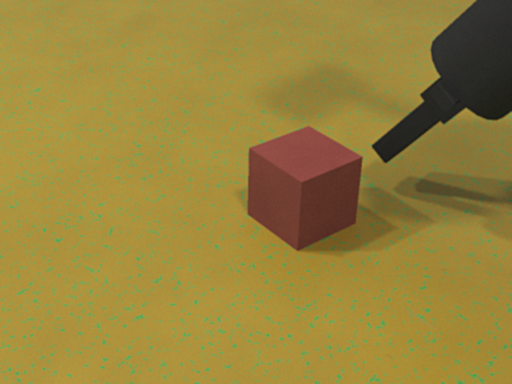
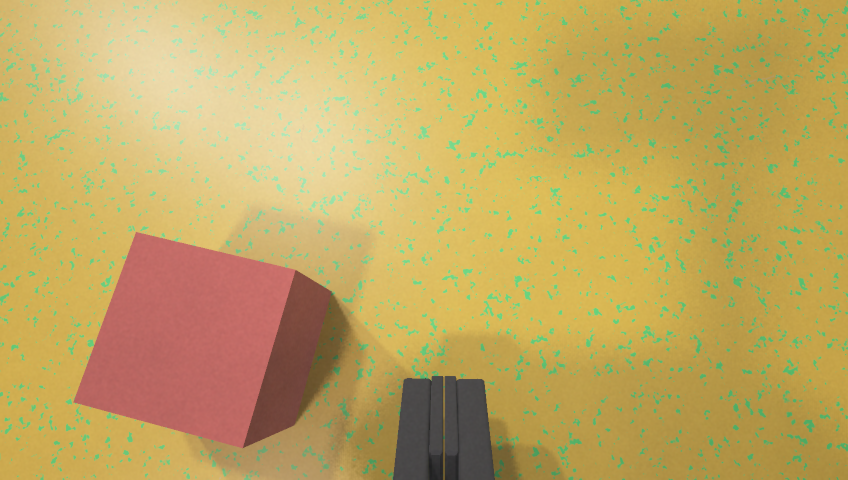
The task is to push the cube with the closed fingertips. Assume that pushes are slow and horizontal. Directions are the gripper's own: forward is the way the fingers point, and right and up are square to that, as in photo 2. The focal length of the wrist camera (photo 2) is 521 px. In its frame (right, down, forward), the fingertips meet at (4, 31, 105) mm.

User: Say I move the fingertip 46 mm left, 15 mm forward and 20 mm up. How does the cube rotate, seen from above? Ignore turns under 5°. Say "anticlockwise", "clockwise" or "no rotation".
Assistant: anticlockwise

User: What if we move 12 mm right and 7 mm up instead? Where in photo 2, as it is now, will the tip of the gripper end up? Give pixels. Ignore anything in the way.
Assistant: (507, 365)

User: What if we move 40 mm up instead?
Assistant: (443, 207)
